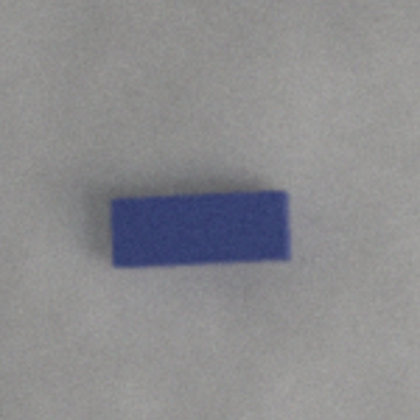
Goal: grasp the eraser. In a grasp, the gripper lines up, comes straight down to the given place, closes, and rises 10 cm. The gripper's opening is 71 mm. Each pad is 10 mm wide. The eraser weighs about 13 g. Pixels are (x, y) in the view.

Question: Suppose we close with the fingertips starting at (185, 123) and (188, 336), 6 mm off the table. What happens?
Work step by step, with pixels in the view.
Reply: Way in: clear.
The fingers overlap it by 6 mm from their tips.
Width at the pads: 22 mm
Once gripped, the pads press on it head-on.
Weight: about 13 g
Center of mass: (201, 229), 5 mm horizontally from the middle of where it's gripped
The pads can hold that.
Answer: It's held firmly, and lifts cleanly.
